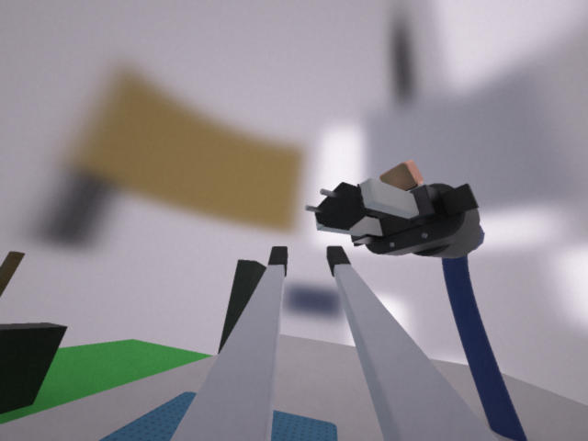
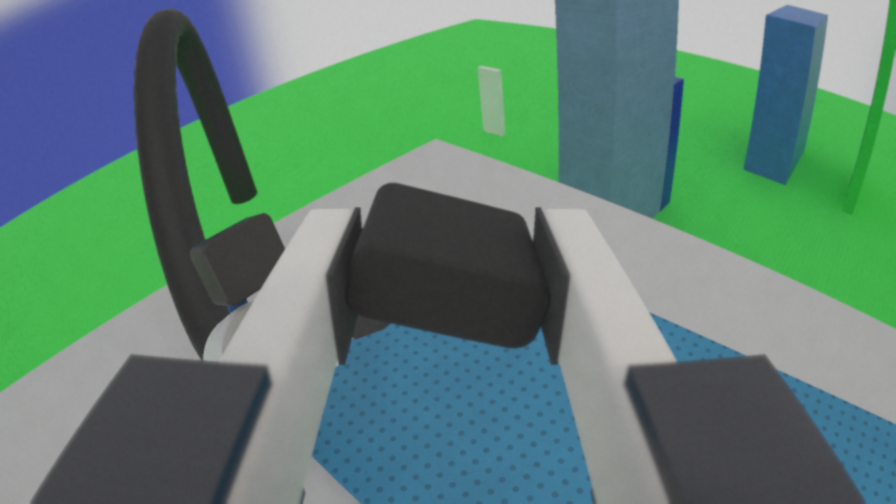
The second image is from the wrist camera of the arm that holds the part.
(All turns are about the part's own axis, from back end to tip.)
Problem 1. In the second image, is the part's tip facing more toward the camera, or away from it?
Away
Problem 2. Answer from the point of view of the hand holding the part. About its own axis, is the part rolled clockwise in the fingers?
Yes
